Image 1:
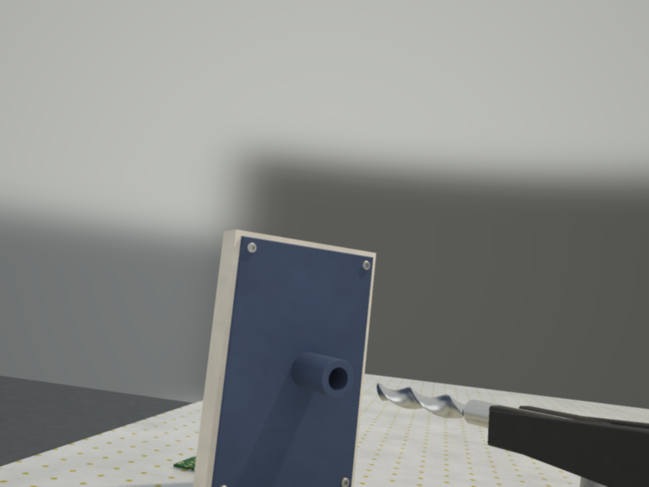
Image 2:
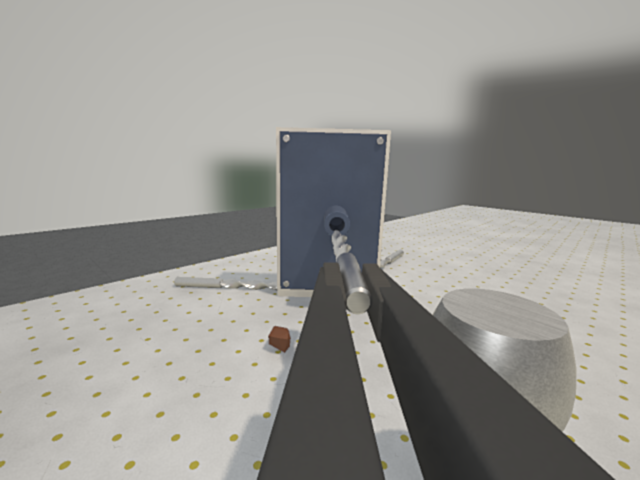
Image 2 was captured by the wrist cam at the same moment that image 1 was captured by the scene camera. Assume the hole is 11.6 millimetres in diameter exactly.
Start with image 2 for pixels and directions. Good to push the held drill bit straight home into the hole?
Yes. It's lined up and straight, so slide it straight in.
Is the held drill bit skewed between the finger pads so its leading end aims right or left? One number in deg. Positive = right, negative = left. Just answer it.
0
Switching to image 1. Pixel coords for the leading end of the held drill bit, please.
(381, 391)
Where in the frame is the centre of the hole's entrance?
(338, 379)
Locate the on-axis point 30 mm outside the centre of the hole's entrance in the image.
(374, 388)
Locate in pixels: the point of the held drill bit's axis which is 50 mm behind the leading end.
(462, 409)
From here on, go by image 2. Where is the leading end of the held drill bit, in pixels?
(338, 236)
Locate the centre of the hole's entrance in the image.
(337, 224)
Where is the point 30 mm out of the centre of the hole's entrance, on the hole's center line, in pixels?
(338, 234)
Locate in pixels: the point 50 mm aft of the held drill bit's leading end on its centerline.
(345, 259)
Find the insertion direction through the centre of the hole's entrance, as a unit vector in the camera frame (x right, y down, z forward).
[0.02, -0.25, 0.97]
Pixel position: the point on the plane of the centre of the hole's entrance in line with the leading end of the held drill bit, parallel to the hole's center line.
(336, 225)
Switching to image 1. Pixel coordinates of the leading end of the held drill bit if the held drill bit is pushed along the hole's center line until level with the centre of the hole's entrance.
(337, 379)
